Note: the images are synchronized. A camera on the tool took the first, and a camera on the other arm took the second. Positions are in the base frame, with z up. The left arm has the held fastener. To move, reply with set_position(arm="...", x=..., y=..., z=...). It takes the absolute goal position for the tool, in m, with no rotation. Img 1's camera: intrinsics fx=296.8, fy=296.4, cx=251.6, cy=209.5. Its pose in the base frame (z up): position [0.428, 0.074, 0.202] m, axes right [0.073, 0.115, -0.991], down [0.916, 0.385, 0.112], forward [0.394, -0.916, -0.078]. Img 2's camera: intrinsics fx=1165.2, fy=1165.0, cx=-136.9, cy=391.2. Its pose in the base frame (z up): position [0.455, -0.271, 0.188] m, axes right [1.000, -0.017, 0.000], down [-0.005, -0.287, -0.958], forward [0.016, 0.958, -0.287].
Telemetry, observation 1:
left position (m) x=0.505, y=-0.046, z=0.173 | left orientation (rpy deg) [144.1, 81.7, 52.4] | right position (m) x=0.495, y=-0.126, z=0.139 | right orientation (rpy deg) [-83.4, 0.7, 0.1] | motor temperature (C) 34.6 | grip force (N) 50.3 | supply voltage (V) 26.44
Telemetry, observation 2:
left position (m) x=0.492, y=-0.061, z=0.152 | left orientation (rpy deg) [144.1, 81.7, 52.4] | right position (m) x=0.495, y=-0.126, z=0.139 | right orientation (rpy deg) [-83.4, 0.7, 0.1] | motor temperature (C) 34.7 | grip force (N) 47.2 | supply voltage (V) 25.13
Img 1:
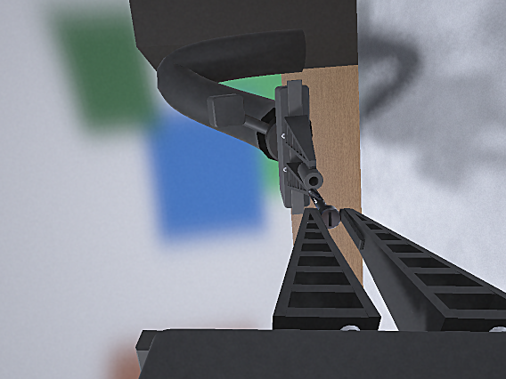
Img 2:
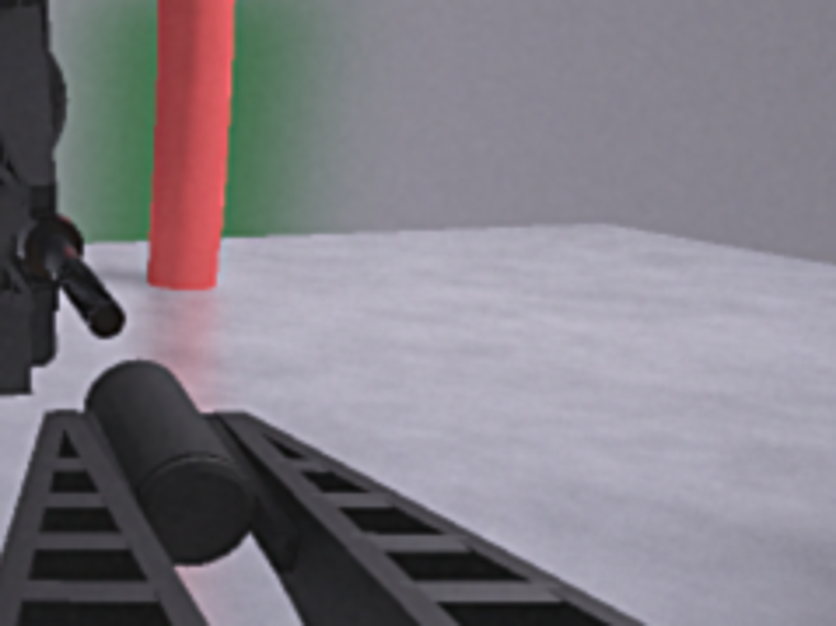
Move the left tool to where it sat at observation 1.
set_position(arm="left", x=0.505, y=-0.046, z=0.173)
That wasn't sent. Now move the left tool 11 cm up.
set_position(arm="left", x=0.492, y=-0.061, z=0.262)
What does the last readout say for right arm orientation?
[-83.4, 0.7, 0.1]
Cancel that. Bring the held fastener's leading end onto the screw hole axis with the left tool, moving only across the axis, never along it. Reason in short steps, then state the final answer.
Now at x=0.492, y=-0.061, z=0.152
Move by x=0.000, y=0.001, z=-0.005
x: 0.492 + 0.000 = 0.492
y: -0.061 + 0.001 = -0.060
z: 0.152 - 0.005 = 0.147
Final answer: set_position(arm="left", x=0.492, y=-0.060, z=0.147)
